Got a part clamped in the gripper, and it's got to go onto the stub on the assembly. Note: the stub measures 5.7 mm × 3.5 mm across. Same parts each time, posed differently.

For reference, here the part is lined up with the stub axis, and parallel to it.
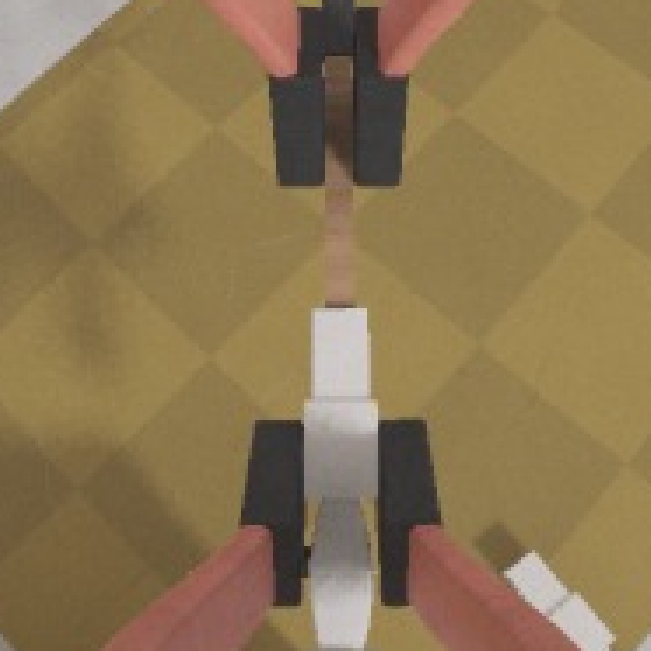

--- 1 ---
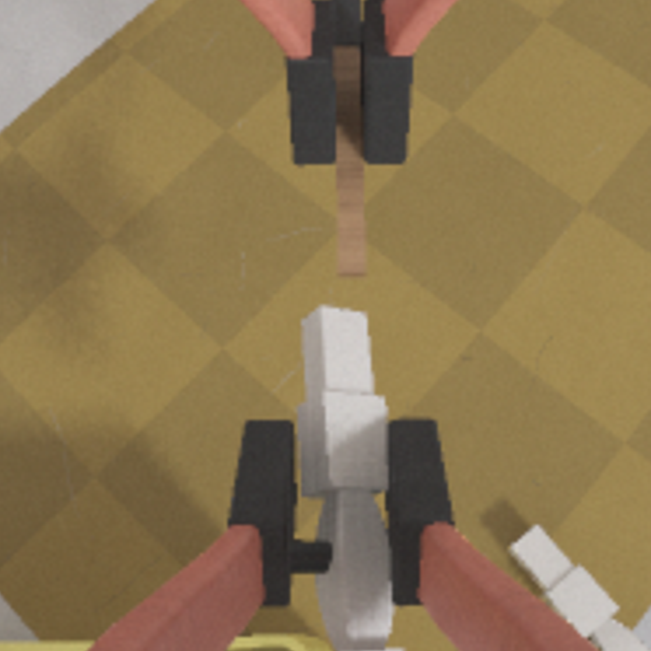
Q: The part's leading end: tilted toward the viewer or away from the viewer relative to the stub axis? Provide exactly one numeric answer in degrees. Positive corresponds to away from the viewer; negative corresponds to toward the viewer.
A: 8
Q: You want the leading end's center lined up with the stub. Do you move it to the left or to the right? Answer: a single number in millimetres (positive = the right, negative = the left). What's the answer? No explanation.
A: 3.9
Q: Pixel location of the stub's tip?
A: (352, 275)

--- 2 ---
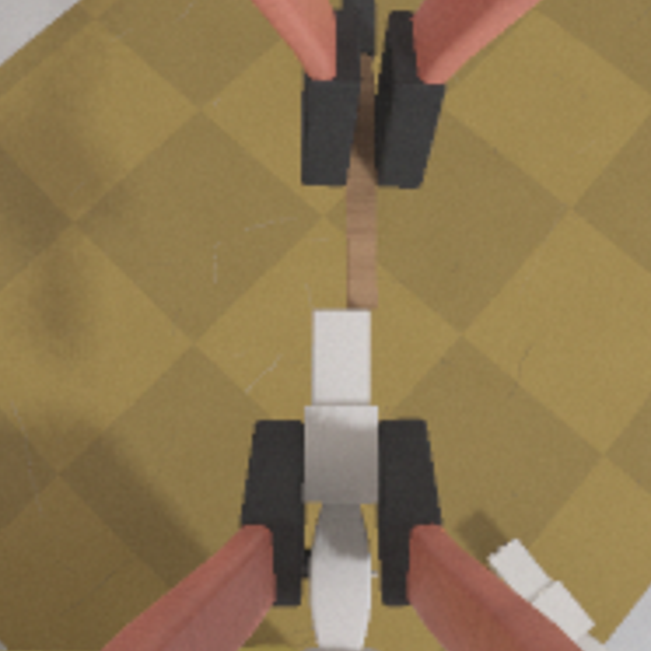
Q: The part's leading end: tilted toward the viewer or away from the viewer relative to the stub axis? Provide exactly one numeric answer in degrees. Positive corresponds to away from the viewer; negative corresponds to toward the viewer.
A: -3
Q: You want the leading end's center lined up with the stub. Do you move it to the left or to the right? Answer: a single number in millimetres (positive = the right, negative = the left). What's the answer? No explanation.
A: 3.9
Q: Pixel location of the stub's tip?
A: (361, 308)

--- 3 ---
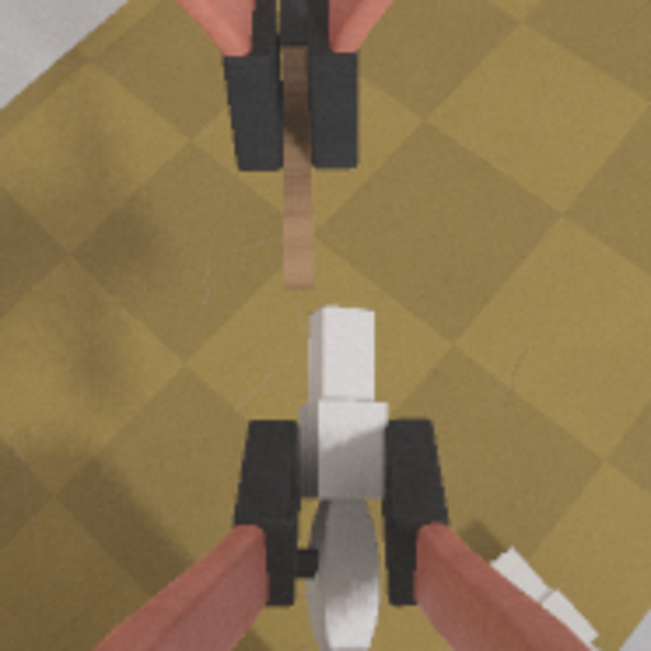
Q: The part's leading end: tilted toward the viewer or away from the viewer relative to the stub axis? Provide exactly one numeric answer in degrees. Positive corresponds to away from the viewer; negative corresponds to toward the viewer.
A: -3
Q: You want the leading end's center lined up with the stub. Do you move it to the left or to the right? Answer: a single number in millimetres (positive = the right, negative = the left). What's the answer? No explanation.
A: -7.9
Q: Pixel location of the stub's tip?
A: (299, 288)

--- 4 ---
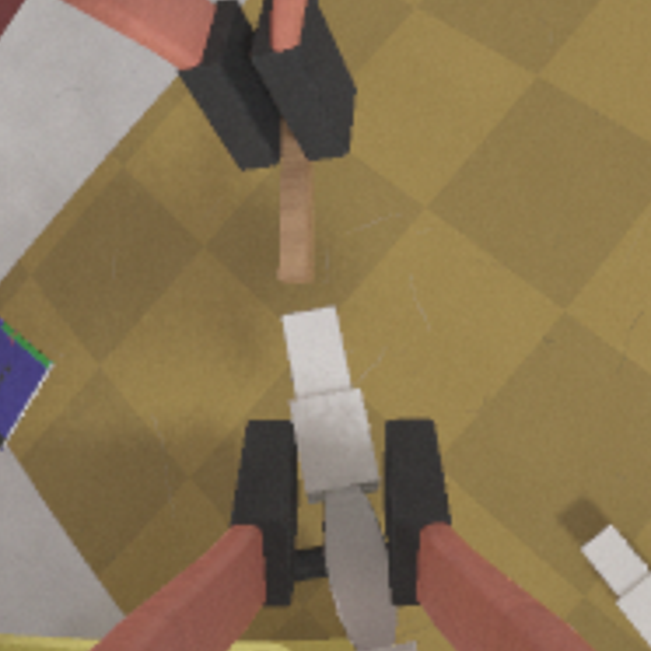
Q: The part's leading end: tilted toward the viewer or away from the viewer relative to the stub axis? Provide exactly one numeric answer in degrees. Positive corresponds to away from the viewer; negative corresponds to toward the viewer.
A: 11
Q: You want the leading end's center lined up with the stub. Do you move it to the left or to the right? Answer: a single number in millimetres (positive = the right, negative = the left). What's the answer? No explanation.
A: -2.7
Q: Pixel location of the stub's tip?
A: (295, 280)

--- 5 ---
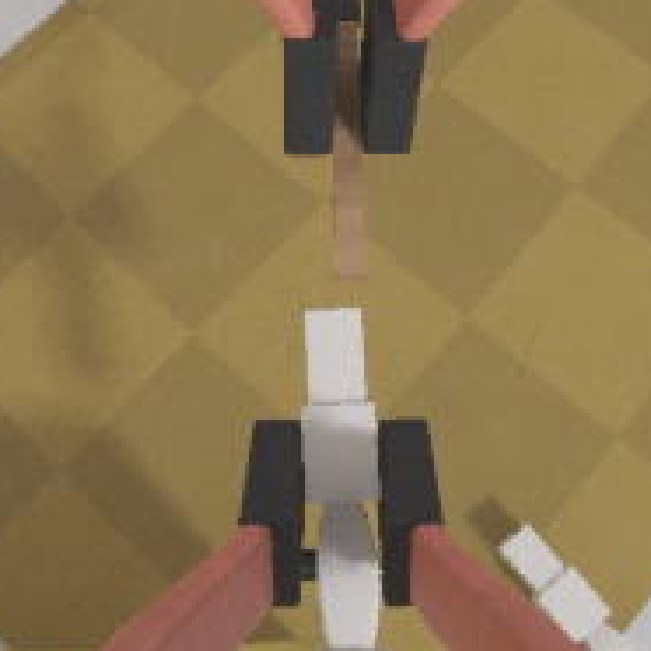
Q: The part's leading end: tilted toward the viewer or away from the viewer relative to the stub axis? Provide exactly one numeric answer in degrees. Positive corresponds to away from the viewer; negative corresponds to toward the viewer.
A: -3
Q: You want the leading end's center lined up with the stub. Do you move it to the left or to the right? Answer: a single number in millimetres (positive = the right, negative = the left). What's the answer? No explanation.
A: 3.5
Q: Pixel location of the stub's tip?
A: (350, 279)

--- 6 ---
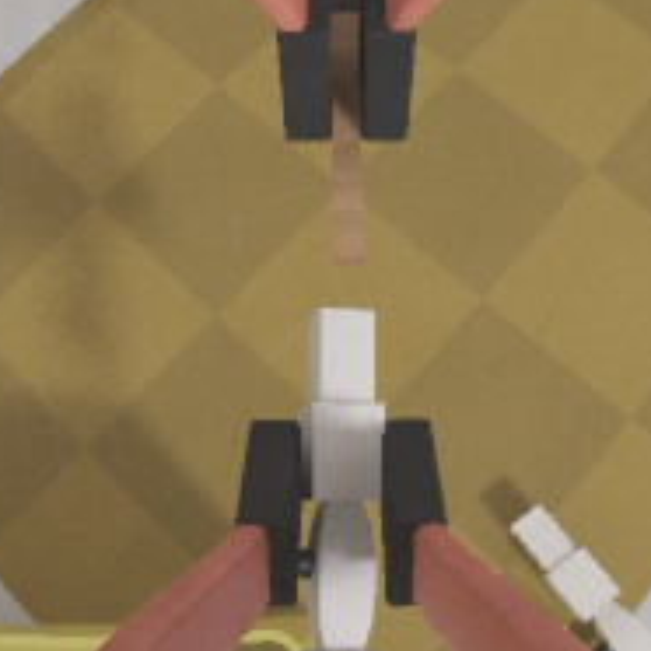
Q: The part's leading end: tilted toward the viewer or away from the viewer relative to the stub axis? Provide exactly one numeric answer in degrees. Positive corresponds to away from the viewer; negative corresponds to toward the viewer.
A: 0
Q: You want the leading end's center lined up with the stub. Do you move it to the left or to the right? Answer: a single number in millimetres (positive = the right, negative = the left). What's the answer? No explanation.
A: 1.4
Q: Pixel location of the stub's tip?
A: (348, 262)
